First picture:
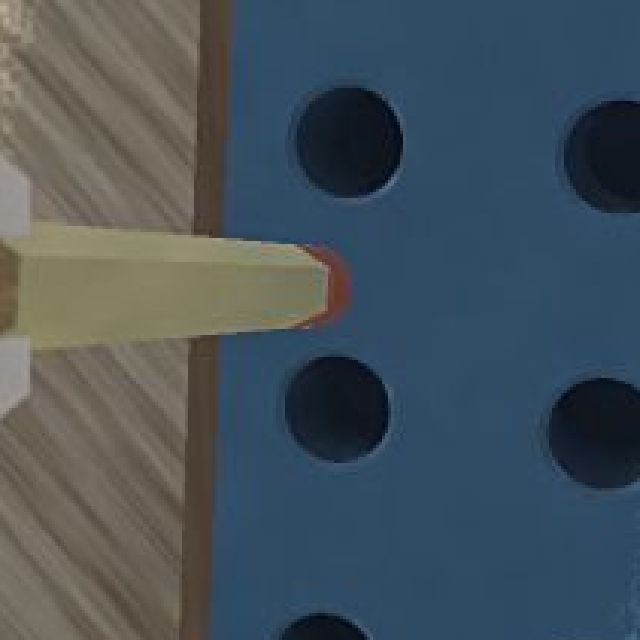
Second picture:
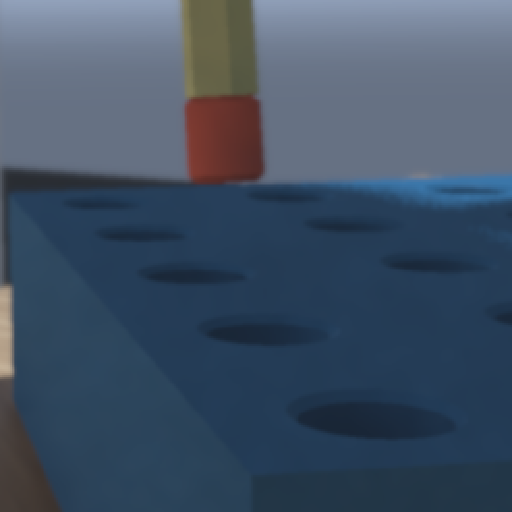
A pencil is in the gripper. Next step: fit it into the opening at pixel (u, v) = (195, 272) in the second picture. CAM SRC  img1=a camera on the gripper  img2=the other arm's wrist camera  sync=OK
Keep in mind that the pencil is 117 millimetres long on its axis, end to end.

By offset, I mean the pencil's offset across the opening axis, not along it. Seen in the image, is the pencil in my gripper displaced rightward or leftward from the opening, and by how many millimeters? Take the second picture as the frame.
Rightward, 4.7 mm
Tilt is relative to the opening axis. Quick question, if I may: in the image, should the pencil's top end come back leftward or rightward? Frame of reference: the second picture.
It should come back 2° rightward.
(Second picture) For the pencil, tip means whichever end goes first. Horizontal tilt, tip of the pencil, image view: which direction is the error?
Right
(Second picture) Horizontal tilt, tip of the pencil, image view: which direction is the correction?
Left
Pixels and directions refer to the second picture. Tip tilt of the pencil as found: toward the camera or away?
As found, the tip is tilted 6° toward the camera.
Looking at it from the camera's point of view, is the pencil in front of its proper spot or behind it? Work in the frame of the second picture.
front
